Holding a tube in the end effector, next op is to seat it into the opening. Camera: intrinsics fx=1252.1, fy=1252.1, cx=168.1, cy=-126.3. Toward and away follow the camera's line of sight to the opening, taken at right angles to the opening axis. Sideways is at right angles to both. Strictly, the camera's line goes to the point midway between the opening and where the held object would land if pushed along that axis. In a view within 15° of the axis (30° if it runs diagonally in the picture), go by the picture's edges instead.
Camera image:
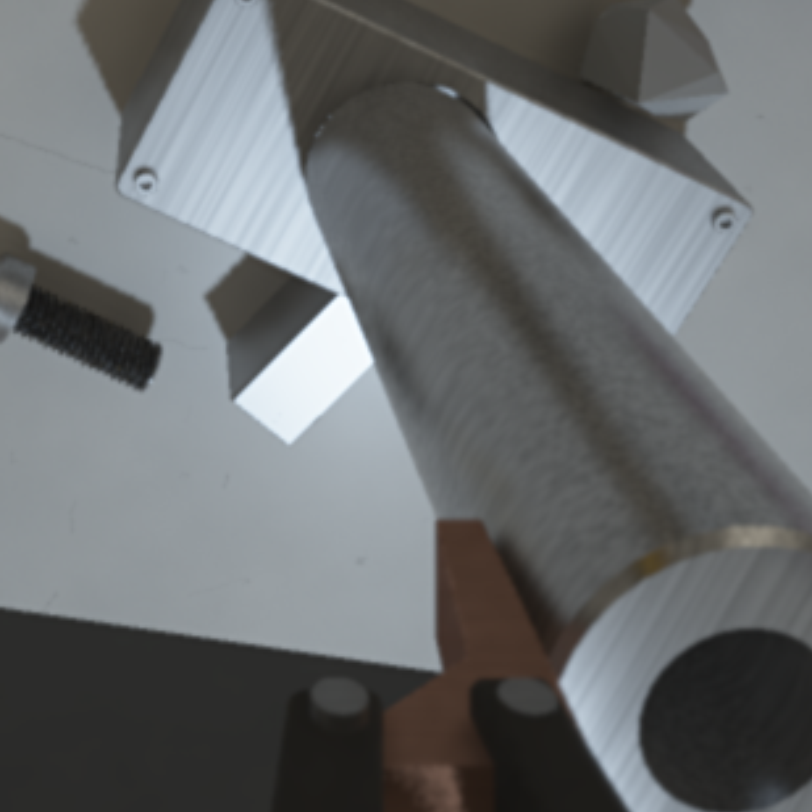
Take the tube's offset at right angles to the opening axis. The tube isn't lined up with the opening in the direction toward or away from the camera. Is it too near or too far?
Too near
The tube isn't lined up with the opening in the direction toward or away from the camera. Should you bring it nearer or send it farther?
Farther
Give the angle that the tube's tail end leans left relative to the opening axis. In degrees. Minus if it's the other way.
-4
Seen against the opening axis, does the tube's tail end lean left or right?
Right
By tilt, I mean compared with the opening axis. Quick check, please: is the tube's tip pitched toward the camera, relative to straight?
No
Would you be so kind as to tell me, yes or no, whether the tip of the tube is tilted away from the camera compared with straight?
Yes
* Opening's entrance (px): [404, 175]
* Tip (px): [401, 175]
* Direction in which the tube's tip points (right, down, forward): [-0.05, -0.14, 0.99]
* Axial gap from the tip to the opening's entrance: 3.1 mm
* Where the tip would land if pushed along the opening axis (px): [398, 168]
